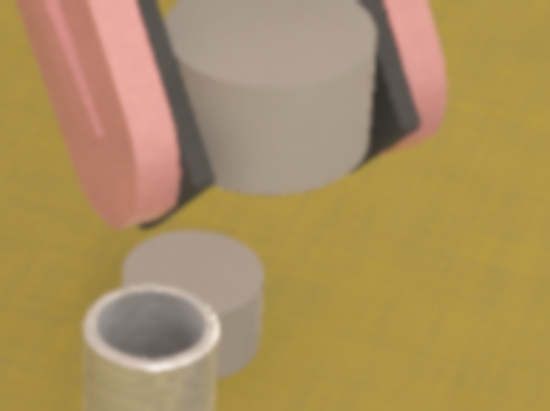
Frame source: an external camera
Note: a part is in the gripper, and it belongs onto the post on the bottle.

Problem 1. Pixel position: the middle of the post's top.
(151, 324)
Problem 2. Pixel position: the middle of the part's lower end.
(265, 139)
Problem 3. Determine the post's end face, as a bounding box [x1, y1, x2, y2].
[83, 283, 218, 367]
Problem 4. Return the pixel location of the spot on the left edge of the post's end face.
(83, 321)
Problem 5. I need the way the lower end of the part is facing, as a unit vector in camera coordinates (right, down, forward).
[0.00, 0.72, 0.70]
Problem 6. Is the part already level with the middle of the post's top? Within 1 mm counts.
no
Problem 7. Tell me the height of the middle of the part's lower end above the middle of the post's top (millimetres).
21.7 mm
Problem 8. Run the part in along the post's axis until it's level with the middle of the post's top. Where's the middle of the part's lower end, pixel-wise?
(253, 322)
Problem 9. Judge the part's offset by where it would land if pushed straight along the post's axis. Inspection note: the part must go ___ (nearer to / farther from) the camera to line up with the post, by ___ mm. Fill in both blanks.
Nearer to, 1.0 mm
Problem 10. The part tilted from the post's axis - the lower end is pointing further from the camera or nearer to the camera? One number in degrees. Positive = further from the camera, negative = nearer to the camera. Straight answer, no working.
-1.2
